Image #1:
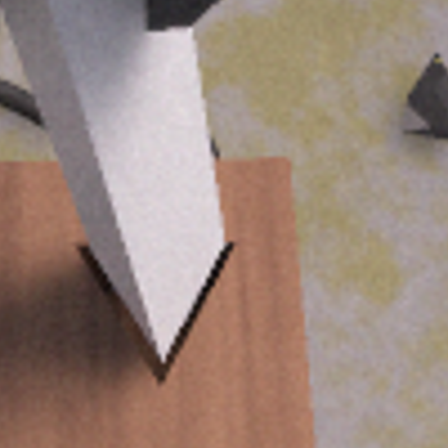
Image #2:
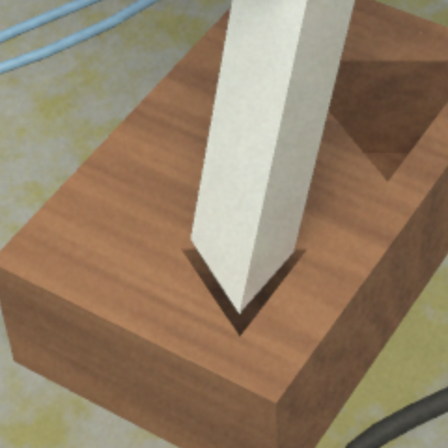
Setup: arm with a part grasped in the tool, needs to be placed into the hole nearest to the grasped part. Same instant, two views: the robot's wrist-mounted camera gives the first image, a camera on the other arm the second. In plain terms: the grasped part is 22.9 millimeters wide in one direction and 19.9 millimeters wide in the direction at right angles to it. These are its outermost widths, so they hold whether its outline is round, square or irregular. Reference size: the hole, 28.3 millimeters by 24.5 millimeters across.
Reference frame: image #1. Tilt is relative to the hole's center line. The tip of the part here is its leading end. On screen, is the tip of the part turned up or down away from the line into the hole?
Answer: down
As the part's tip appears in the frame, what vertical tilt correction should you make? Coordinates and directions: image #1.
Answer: Tip tilted up
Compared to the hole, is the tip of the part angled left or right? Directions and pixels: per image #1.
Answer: Right.
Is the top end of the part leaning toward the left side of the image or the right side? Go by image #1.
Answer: Left side
